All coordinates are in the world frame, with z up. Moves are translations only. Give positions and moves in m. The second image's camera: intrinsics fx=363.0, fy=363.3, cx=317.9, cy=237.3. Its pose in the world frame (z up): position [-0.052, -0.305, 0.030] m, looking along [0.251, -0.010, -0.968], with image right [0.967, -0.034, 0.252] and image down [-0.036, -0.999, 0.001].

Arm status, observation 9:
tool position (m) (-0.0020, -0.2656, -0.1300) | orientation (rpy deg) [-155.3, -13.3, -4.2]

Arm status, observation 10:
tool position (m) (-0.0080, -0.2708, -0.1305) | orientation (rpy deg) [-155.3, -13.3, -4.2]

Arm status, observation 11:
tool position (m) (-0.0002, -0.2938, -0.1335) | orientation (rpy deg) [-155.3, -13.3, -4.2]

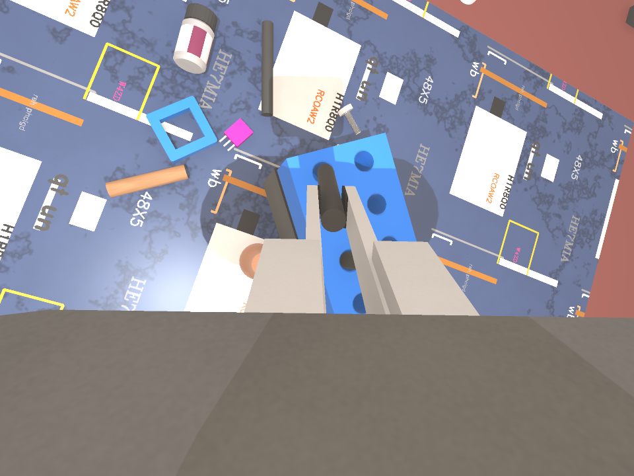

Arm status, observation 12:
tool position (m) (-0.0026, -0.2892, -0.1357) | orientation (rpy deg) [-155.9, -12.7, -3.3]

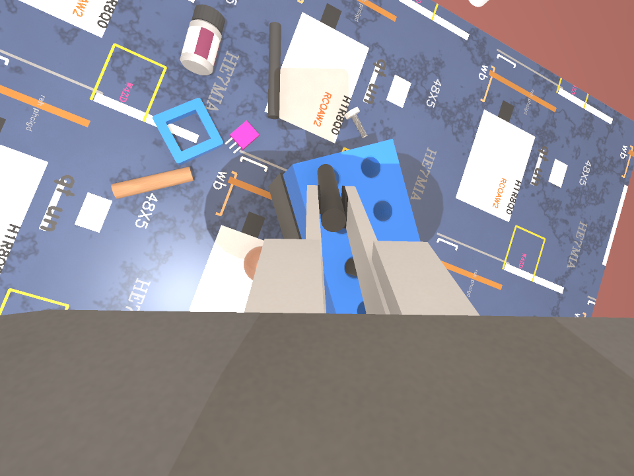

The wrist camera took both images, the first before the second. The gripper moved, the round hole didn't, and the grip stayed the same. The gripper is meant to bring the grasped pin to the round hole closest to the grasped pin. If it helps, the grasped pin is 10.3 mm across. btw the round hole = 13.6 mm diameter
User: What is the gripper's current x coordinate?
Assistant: -0.0026

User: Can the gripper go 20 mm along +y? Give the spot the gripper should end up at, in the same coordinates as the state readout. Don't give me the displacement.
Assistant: (-0.0026, -0.2692, -0.1357)

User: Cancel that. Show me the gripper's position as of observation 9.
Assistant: (-0.0020, -0.2656, -0.1300)
